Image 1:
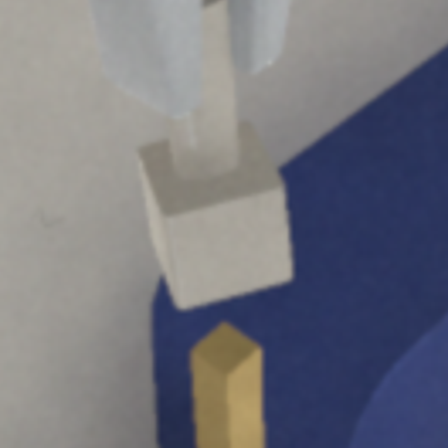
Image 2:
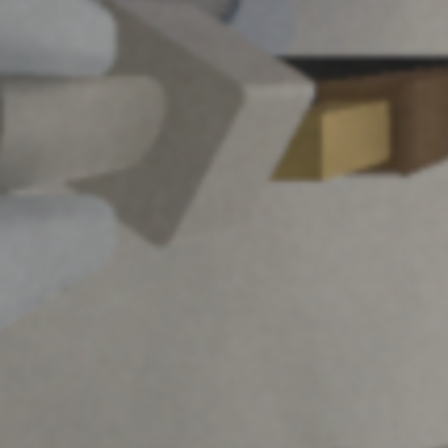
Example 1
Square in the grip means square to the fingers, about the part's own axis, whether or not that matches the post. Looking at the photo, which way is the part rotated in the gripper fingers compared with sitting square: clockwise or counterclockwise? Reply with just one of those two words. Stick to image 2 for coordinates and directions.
clockwise
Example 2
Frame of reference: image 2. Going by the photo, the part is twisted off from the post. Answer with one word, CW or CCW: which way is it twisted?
CW
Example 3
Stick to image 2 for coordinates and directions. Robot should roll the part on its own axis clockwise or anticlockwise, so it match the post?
anticlockwise
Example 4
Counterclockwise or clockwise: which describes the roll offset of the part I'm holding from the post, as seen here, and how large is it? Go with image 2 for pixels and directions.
Clockwise, 31°.
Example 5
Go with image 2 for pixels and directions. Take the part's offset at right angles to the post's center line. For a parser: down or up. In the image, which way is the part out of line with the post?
up
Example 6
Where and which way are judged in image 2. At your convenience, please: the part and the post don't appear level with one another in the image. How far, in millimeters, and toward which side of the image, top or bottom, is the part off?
Toward the top, 3.9 mm
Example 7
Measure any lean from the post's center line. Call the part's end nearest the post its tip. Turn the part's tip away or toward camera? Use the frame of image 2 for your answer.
away
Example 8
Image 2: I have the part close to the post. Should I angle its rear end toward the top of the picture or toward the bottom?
Bottom
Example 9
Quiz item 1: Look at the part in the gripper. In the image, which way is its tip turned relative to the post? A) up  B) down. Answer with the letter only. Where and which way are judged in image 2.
B
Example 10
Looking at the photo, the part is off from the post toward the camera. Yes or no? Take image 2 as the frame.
No
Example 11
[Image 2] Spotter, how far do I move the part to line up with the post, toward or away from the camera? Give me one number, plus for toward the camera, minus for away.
+2.7 mm
